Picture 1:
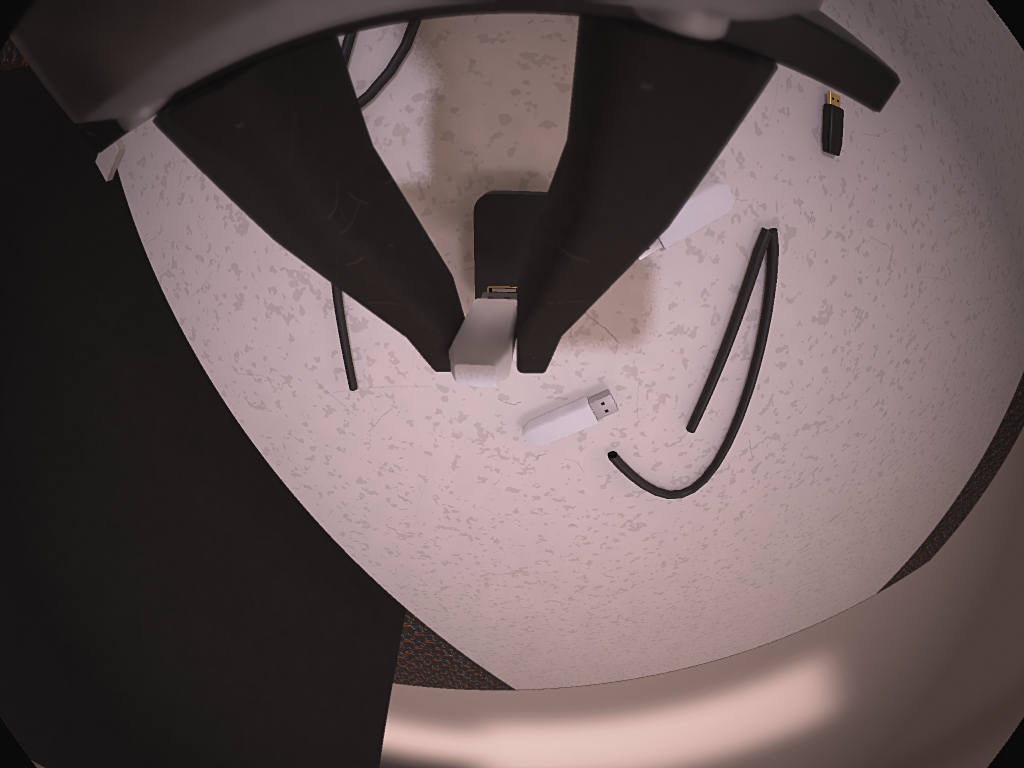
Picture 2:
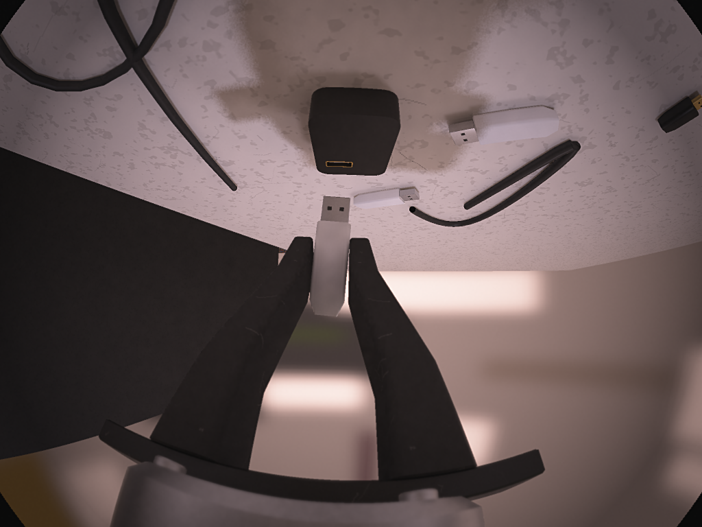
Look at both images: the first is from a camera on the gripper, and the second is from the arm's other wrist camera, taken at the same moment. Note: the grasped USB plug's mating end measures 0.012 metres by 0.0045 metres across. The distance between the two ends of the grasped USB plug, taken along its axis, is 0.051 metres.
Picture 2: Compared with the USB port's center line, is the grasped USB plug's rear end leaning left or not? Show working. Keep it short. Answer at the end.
Tip at [337, 198]
50 mm back along its center line: [326, 312]
If it were straight, that would be at [333, 312]
The difference has a component of 7.2 px left
At about 2.39 px/mm, that's 7.2 / 2.39 = 3.0 mm
Its rear end leans asin(3.0 / 50) = 3° that way, so its tip points right
Final answer: Yes

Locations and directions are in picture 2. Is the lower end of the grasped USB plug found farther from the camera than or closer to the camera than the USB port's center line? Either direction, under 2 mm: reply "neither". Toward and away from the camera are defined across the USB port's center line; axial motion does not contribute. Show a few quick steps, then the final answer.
Picture 2: tip at [337, 198], USB port at [339, 164]
Picture 1: tip at [500, 298], USB port at [503, 293]
Let g be the gap along the axis, d the offset away from picture 2's camera, and s the offset to the right in picture 2
s ≈ -0.3 mm
In picture 2 it looks 15.4 mm out along the axis: 0.88 g + 0.47 d = 15.4
In picture 1 it looks 2.0 mm out along the axis: 0.35 g + 0.93 d - 0.08 s = 2.0
Solving: g = 20.5 mm, d = -5.6 mm
Final answer: Closer

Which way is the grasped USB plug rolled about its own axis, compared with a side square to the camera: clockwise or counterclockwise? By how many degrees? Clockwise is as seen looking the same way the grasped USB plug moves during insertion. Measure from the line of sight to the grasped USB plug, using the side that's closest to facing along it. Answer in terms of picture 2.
4° counterclockwise

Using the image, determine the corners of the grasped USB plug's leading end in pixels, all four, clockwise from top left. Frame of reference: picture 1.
[483, 291], [518, 292], [518, 305], [483, 304]

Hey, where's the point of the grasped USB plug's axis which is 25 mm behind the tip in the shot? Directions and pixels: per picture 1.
[490, 328]

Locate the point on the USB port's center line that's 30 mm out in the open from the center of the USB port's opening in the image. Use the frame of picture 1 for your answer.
[499, 324]

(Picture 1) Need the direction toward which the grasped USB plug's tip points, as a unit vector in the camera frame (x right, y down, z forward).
[0.09, -0.54, 0.84]

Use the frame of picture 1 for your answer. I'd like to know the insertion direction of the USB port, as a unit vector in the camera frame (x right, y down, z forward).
[0.03, -0.56, 0.83]

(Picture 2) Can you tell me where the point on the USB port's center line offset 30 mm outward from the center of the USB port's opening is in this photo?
[336, 222]

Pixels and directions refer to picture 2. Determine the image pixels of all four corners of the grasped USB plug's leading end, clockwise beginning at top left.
[323, 195], [350, 197], [350, 201], [324, 199]

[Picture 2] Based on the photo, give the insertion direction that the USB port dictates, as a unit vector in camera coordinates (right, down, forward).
[0.02, -0.99, 0.11]

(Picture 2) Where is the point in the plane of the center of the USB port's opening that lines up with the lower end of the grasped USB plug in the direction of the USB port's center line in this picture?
[338, 158]

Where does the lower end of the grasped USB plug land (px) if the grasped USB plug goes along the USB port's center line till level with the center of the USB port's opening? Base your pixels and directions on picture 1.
[503, 280]
